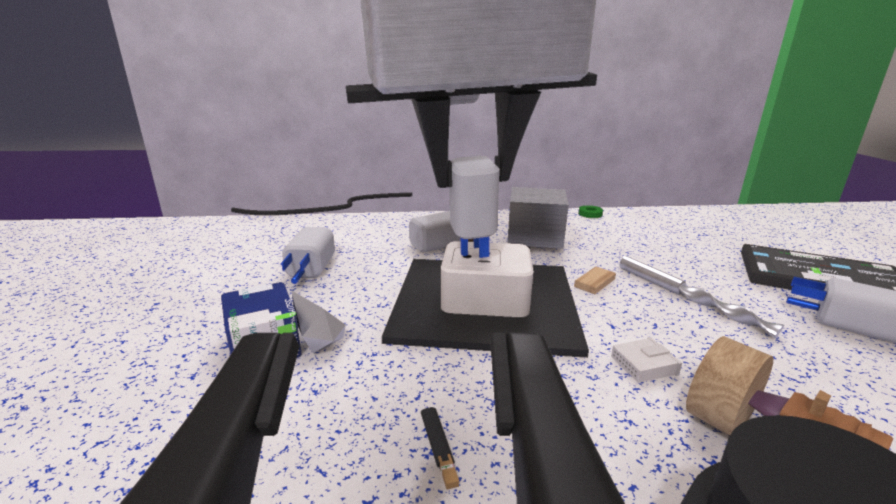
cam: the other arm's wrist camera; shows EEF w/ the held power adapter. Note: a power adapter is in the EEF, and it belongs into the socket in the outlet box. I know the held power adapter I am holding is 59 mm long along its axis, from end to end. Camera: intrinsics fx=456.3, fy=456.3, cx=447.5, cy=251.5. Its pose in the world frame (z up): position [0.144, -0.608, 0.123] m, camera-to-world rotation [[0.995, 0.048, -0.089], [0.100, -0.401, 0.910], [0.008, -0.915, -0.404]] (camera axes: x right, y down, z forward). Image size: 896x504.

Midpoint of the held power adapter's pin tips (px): (473, 253)
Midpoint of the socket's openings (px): (476, 256)
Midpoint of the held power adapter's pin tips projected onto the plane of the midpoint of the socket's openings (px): (473, 257)
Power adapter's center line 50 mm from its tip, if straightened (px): (476, 175)

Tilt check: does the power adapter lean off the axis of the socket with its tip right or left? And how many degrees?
Right, 2°

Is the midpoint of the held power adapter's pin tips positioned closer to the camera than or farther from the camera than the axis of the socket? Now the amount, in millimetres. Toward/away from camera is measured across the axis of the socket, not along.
Closer, 1.2 mm

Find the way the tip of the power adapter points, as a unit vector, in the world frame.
[0.03, 0.11, -0.99]

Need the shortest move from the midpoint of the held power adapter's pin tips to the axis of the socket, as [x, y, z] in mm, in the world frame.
[1.9, 1.2, 0.0]

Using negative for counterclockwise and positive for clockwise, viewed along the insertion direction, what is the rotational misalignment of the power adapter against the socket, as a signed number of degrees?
-18°

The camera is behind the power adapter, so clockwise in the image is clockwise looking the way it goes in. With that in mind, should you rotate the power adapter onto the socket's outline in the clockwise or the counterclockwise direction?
Rotate it in the clockwise direction.

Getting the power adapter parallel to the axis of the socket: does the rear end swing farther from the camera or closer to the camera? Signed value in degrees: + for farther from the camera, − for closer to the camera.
6

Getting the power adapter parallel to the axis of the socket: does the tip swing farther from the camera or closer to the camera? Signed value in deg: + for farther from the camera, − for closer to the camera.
-6
